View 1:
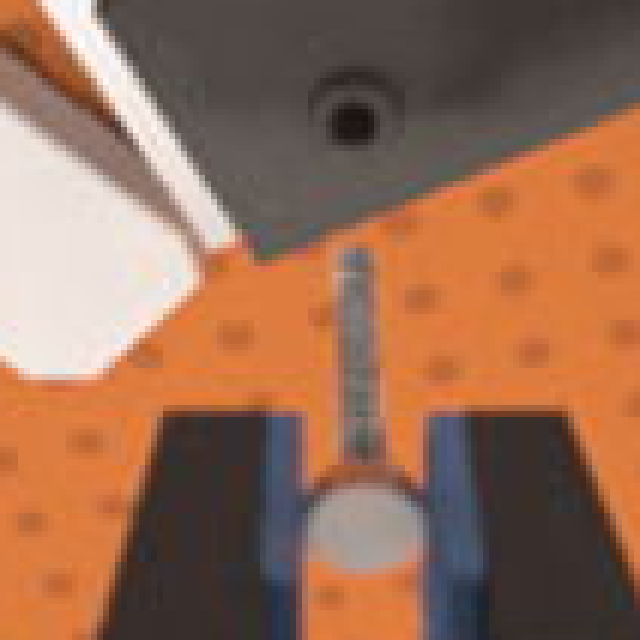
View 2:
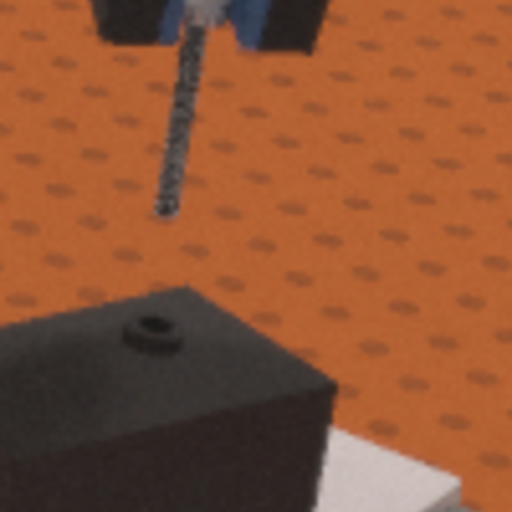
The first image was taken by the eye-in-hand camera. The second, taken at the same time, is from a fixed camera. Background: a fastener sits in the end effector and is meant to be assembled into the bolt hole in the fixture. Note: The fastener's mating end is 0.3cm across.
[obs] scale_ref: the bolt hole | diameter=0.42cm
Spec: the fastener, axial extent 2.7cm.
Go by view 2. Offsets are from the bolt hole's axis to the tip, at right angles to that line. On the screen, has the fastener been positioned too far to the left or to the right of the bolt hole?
It has been positioned too far to the left.
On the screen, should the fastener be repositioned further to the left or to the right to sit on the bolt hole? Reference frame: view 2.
It should be repositioned further to the right.
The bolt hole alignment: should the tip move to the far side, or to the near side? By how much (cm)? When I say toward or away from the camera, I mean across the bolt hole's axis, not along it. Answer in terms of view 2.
0.3 cm to the near side
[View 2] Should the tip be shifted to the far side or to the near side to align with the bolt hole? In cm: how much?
0.3 cm to the near side
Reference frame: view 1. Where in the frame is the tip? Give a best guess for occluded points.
(355,257)
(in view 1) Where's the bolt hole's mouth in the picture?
(354,124)
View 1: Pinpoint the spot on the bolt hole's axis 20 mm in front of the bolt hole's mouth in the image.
(360,281)
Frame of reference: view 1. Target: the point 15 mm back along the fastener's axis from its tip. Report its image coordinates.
(360,394)
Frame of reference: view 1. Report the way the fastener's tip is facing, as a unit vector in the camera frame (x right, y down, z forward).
[0.00, -0.51, 0.86]
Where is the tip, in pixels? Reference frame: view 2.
(165,214)
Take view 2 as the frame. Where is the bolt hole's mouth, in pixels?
(155,324)
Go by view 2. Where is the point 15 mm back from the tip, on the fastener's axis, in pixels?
(184,94)
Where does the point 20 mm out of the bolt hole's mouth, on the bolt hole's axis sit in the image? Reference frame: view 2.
(181,166)
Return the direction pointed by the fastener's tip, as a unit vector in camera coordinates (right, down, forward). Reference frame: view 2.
[-0.12, 0.91, 0.39]
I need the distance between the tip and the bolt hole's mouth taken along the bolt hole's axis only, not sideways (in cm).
1.2
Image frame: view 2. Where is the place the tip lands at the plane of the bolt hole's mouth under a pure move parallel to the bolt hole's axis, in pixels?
(149,310)
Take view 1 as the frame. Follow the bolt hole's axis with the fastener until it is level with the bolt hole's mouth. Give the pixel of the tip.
(352,163)
